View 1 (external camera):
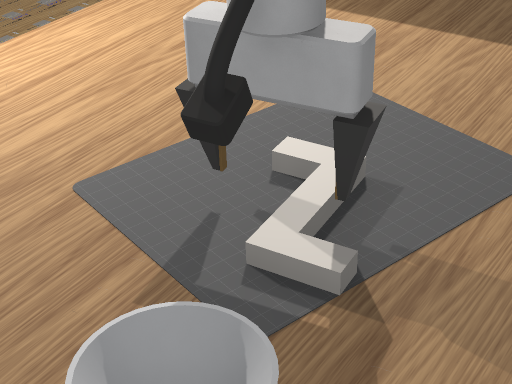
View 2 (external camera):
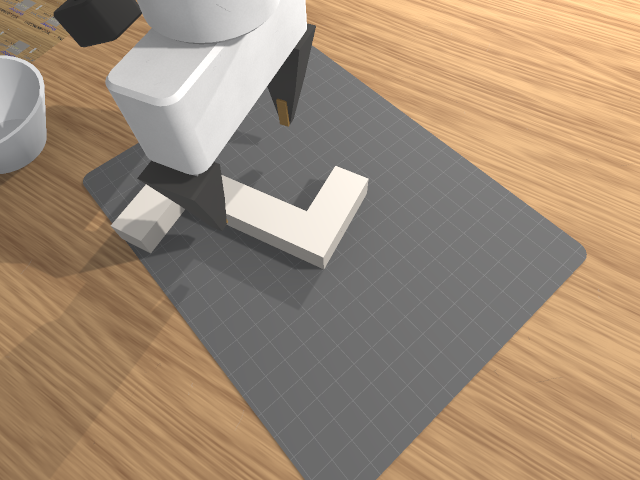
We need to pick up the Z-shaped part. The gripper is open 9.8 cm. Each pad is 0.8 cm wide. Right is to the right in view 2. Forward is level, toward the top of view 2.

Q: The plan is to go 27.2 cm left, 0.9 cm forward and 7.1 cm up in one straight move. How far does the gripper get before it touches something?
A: All the way
